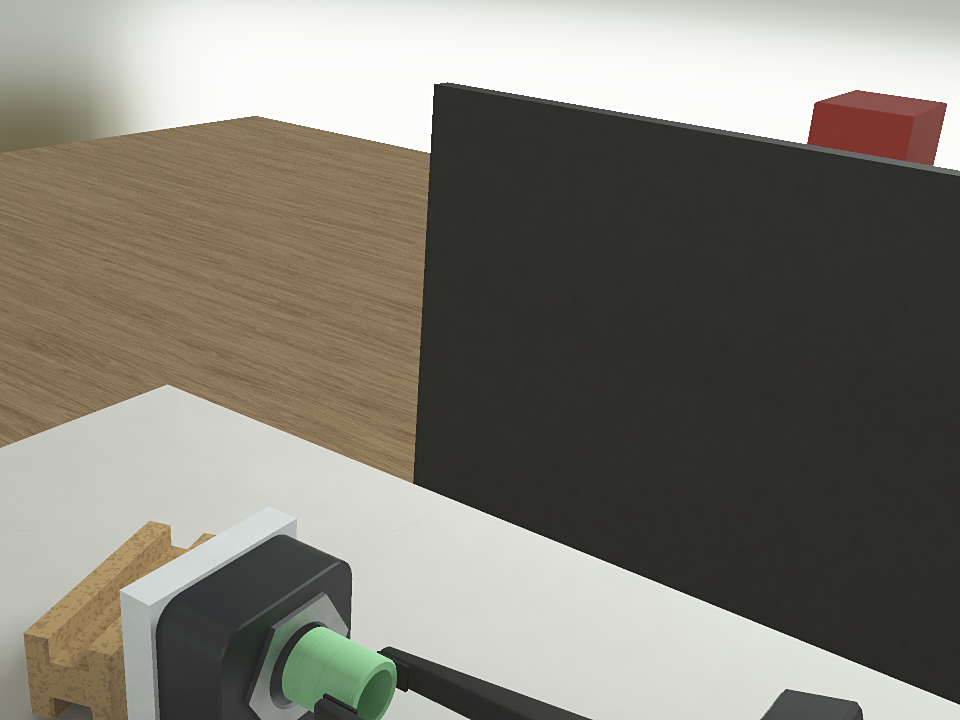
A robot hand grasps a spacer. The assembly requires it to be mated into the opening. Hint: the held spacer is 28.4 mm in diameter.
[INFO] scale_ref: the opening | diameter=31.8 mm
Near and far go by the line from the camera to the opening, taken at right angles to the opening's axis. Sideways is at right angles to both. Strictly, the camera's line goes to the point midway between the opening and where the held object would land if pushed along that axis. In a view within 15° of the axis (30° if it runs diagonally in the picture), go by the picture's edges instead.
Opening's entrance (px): [301, 665]
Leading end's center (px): [308, 663]
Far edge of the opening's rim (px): [320, 674]
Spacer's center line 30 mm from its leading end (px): [372, 696]
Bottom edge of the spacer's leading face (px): [289, 699]
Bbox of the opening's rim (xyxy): [272, 624, 329, 706]
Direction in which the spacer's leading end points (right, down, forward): [-0.84, -0.26, 0.48]
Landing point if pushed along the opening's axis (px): [302, 660]
